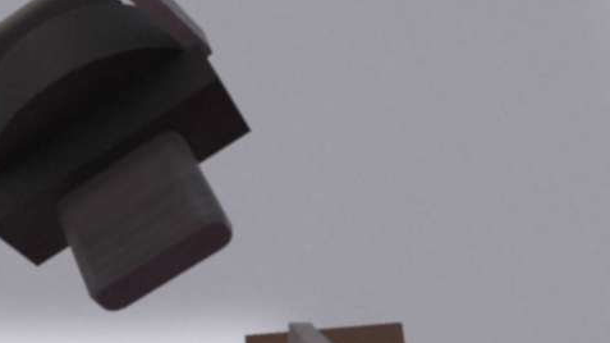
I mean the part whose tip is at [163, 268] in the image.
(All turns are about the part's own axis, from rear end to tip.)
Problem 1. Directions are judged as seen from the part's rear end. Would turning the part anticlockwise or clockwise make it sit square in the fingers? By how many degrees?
16° clockwise
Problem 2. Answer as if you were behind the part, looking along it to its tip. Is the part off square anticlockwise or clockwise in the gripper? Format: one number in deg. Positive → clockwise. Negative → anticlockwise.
-16
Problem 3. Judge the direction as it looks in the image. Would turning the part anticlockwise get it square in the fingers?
yes
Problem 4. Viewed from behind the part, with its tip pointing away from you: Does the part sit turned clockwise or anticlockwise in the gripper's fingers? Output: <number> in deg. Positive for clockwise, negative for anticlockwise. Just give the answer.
-16
